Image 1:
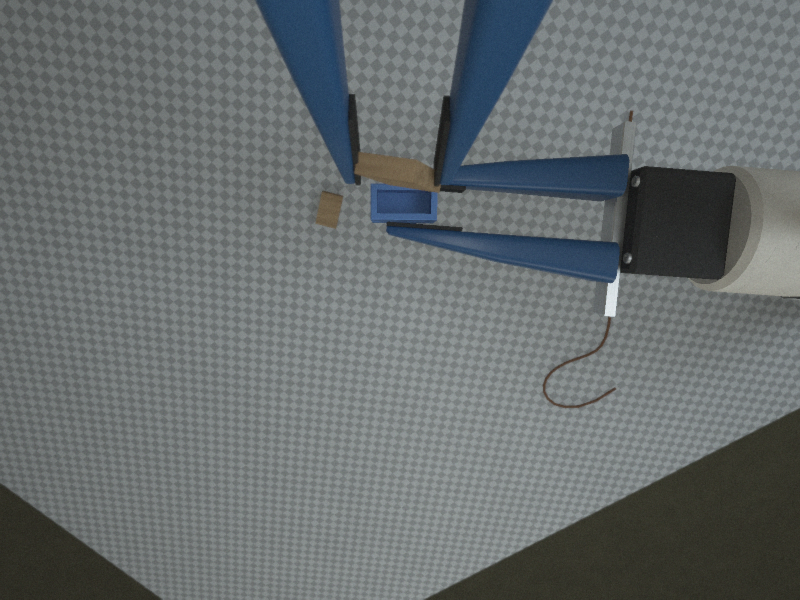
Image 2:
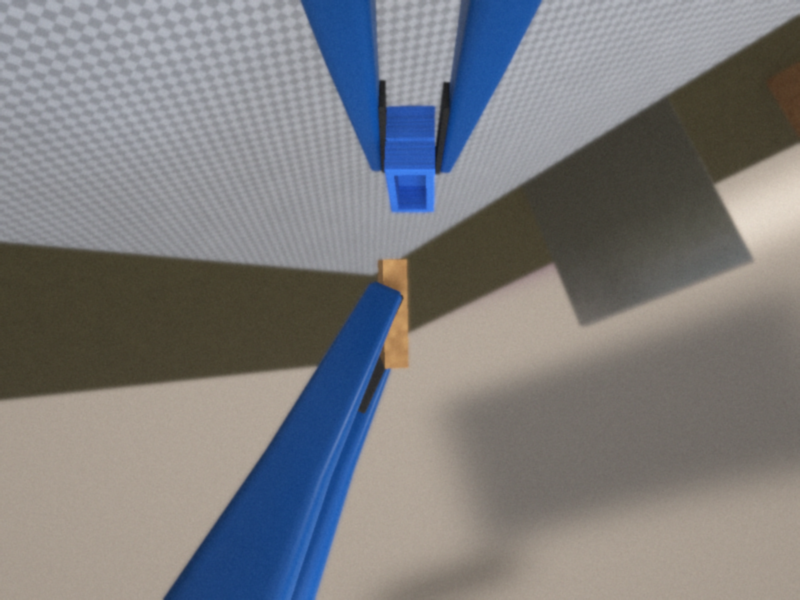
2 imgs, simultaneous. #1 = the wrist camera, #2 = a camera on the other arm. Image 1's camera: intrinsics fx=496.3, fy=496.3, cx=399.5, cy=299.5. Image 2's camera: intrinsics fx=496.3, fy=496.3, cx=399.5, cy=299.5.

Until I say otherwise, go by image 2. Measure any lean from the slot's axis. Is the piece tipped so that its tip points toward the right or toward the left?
Its tip points toward the left.
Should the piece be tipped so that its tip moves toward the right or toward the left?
Its tip should move toward the right.
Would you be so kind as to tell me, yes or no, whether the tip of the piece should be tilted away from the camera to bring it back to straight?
Yes
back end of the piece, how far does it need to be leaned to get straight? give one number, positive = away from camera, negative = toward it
-21°
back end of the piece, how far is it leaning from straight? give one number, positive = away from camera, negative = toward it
+21°
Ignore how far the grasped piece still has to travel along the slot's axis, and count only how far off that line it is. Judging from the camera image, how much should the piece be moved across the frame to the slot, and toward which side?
5.8 mm toward the right
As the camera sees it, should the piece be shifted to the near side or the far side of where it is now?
the far side
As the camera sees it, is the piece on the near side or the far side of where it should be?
the near side
